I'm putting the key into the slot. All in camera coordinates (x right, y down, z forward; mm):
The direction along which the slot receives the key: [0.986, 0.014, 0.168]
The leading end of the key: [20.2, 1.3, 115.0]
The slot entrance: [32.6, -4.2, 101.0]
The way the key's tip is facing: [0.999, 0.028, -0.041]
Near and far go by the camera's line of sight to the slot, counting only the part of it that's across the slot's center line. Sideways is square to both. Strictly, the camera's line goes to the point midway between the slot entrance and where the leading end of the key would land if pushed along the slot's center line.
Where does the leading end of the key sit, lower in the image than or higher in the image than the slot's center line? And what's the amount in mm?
6 mm lower

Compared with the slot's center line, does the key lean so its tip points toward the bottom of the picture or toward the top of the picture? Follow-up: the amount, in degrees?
1° down

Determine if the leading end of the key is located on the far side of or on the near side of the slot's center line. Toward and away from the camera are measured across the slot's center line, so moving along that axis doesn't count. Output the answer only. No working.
far side

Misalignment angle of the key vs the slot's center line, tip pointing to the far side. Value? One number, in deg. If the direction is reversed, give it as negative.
-12
